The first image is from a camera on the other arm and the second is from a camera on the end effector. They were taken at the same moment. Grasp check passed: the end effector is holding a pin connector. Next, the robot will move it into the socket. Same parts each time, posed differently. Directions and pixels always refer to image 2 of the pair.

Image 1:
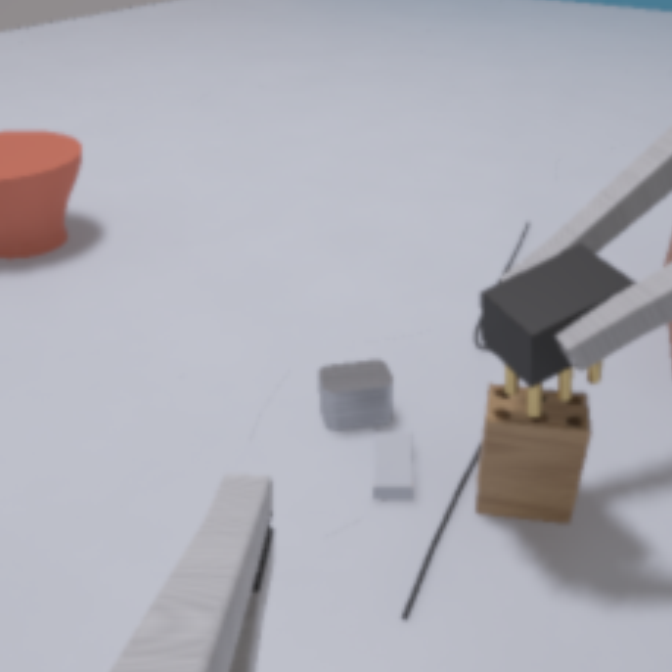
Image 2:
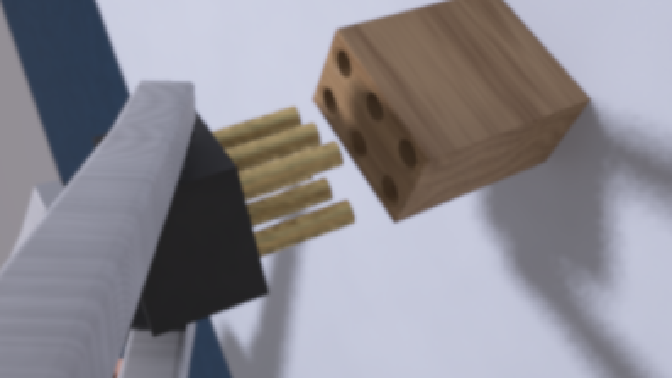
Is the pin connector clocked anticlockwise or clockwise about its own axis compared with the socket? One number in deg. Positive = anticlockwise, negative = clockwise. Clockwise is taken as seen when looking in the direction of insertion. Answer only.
37
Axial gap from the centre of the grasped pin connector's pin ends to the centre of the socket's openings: 11.0 mm

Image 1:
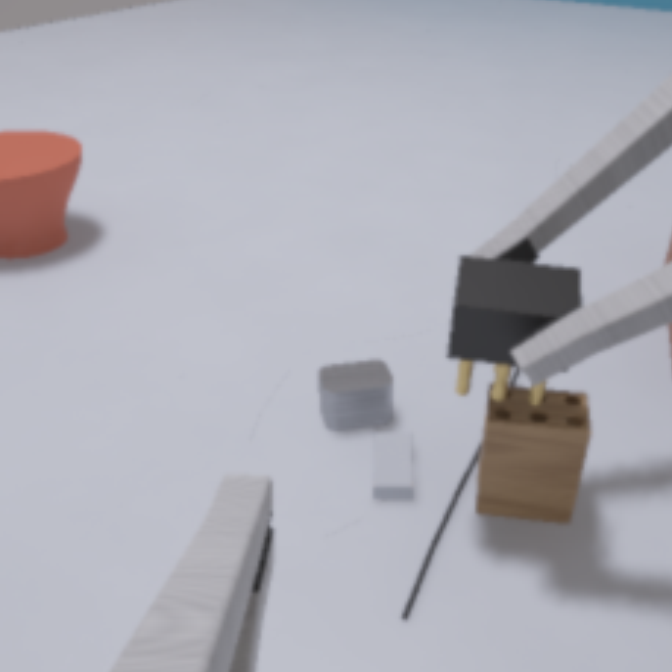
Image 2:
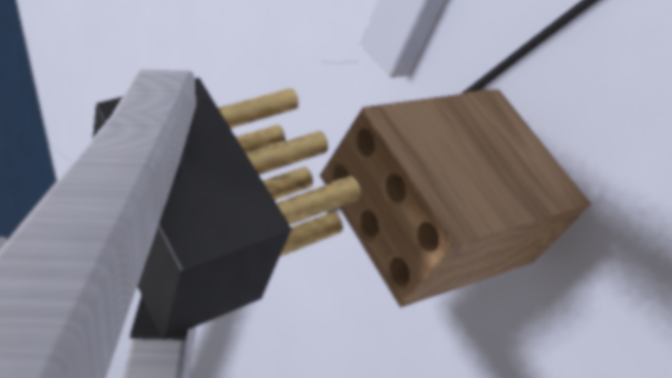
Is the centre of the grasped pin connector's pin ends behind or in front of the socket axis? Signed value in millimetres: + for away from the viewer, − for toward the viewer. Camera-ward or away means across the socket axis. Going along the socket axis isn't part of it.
7.6
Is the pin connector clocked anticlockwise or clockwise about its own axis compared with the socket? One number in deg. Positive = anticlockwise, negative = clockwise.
0
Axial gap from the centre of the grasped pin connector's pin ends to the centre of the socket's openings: 8.1 mm

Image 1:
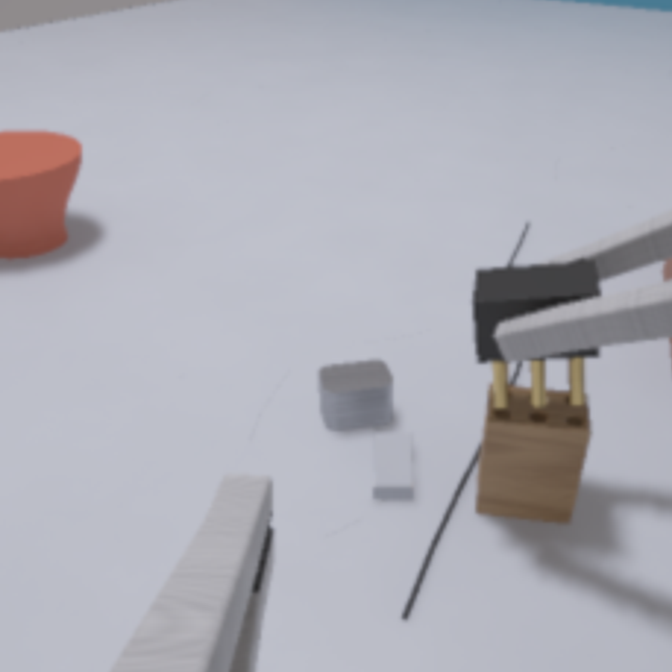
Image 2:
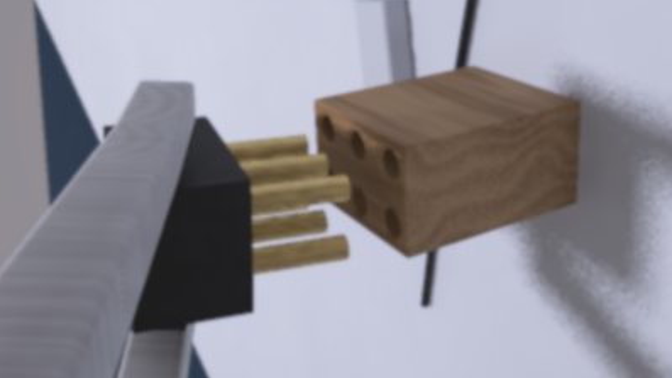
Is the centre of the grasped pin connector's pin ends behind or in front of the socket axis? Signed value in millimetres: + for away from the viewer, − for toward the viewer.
2.0
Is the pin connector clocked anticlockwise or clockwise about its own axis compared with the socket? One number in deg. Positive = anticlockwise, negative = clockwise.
0
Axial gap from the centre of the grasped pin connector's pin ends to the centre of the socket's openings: 7.0 mm
